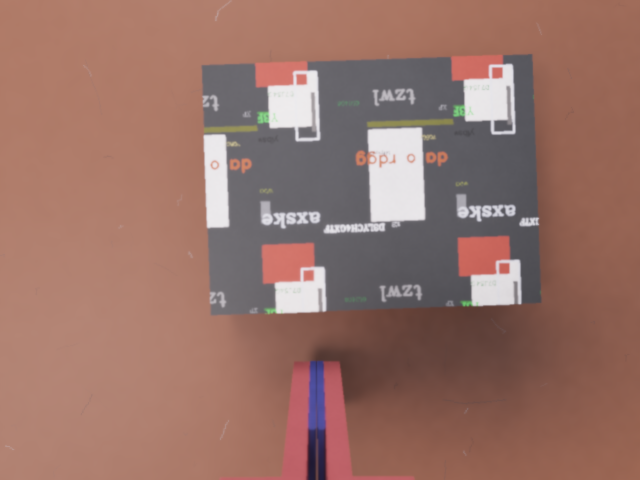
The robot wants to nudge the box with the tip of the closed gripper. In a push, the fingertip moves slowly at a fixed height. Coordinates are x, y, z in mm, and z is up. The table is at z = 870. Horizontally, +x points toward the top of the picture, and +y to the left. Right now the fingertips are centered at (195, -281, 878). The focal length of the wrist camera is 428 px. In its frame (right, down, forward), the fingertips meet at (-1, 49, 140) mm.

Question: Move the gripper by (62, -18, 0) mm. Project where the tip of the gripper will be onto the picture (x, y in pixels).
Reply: (370, 200)

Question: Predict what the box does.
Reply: It slides along with almost no turn.
